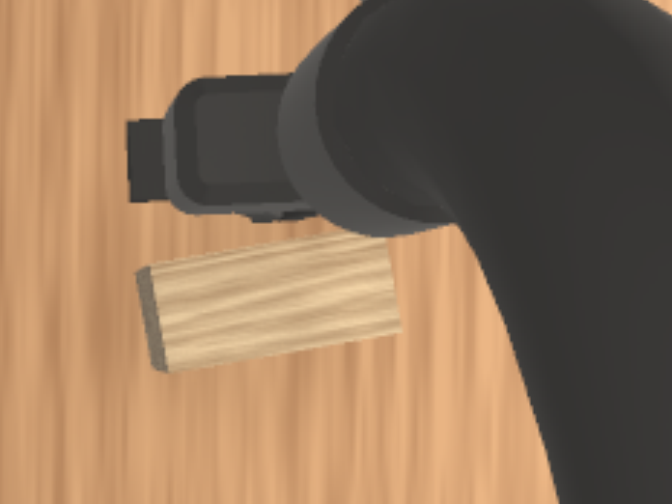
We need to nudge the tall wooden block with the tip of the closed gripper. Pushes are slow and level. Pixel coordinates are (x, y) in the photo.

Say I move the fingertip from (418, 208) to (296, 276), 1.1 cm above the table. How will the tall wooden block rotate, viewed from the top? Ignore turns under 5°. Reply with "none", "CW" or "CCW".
none
